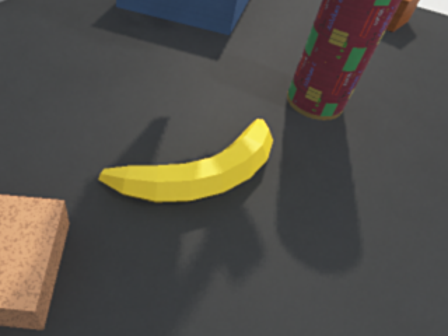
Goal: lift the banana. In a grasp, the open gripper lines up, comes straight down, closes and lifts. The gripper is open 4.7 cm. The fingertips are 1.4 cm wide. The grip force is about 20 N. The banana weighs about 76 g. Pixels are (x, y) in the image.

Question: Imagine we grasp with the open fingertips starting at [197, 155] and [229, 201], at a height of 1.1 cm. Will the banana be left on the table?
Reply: No
